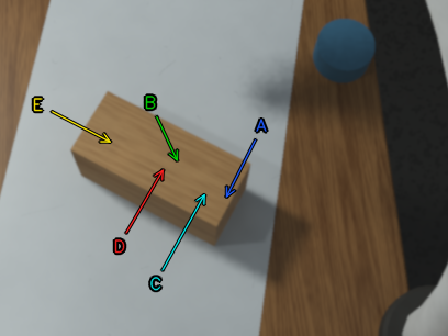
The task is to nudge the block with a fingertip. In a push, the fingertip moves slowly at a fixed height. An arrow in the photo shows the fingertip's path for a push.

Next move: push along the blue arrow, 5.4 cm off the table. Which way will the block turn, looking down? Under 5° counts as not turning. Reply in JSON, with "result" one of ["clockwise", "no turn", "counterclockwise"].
{"result": "clockwise"}
